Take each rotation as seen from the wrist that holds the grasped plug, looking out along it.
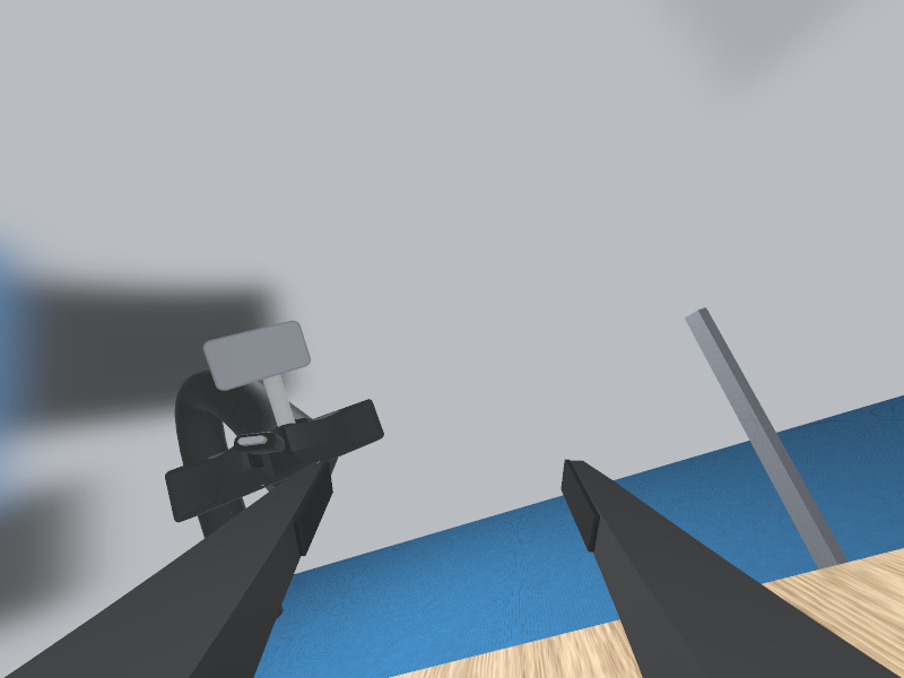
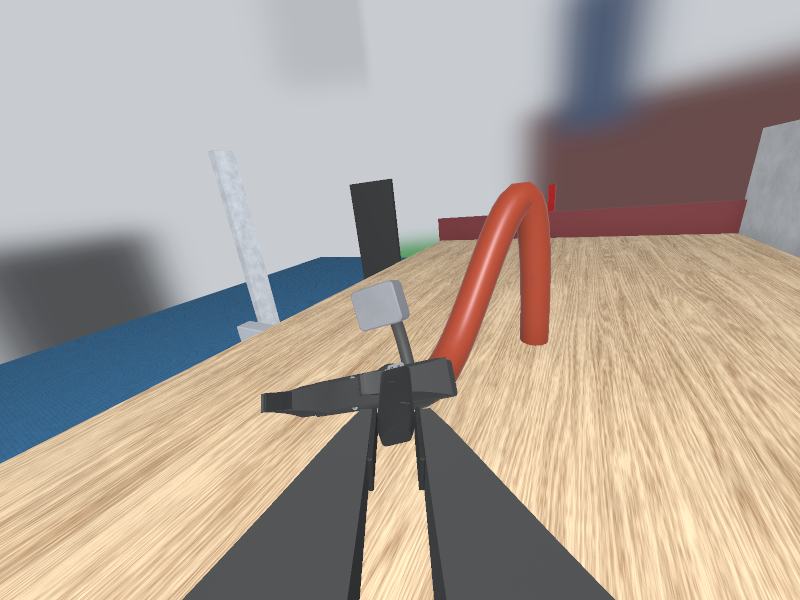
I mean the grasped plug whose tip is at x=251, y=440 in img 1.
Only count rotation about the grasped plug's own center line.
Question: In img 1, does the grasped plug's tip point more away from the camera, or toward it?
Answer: toward
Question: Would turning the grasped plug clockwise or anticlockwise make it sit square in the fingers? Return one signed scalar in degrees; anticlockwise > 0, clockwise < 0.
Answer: -16
